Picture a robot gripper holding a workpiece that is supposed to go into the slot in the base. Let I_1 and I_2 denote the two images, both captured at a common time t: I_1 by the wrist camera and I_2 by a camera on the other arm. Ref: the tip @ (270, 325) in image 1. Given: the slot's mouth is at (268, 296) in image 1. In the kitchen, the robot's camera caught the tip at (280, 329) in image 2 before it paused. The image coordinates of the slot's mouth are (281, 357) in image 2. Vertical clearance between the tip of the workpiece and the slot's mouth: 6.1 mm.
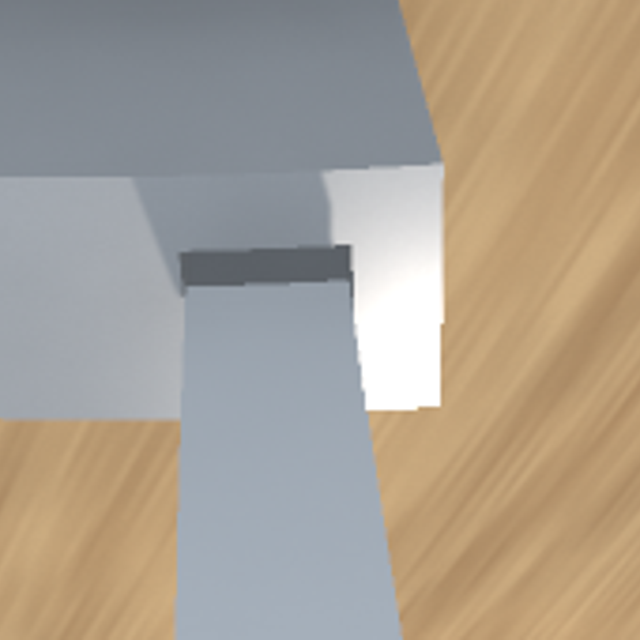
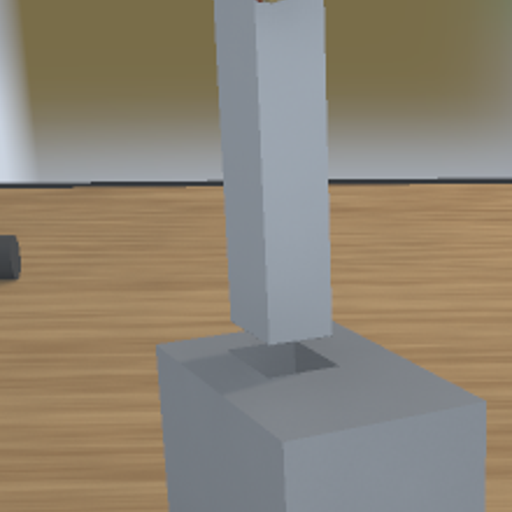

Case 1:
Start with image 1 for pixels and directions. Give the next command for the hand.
It's lined up and straight, so slide it straight in.

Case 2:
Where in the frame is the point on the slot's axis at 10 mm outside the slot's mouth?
(270, 344)

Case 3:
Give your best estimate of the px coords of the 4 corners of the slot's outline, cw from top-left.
(178, 251), (352, 244), (354, 337), (188, 344)

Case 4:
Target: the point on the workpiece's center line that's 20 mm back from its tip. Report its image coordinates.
(275, 431)

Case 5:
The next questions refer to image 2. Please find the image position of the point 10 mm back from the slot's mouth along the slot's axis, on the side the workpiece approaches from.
(279, 310)

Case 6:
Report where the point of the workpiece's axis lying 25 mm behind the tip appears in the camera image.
(275, 207)

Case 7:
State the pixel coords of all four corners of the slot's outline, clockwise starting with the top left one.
(226, 350), (294, 339), (339, 366), (268, 378)

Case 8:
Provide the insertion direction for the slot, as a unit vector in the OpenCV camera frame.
[0.00, 0.94, 0.34]

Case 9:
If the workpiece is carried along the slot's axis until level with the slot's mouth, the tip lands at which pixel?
(281, 357)

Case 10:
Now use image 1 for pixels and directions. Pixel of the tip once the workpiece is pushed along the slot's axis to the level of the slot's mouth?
(268, 296)

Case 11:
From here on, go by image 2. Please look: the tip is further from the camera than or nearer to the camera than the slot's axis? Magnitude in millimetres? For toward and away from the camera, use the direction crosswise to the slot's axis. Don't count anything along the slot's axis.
0 mm

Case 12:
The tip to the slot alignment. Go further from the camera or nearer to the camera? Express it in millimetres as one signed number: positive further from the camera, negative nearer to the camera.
0
